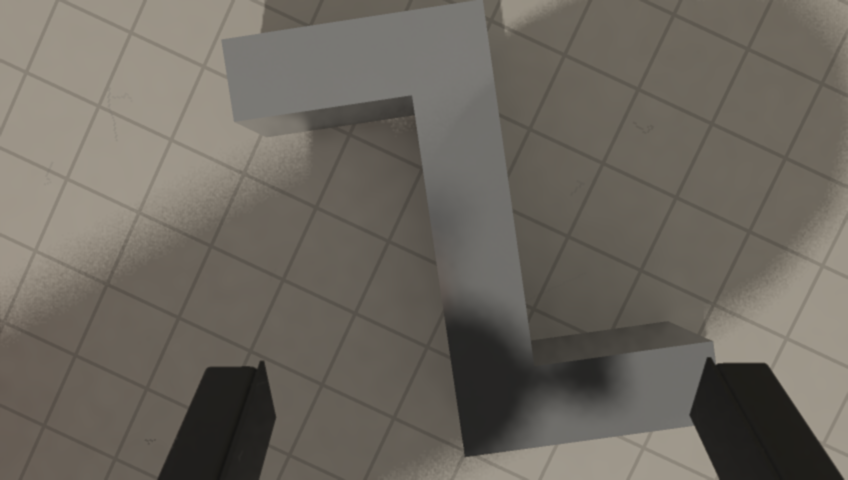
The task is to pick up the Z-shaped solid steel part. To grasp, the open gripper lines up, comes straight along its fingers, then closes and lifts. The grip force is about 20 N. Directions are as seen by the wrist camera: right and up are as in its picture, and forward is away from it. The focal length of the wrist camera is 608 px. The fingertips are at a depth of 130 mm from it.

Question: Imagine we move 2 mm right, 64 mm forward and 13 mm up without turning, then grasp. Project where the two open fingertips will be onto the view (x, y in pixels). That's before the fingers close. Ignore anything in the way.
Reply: (327, 300) and (613, 298)

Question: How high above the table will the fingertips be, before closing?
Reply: 12 mm

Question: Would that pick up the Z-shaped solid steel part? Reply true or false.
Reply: false
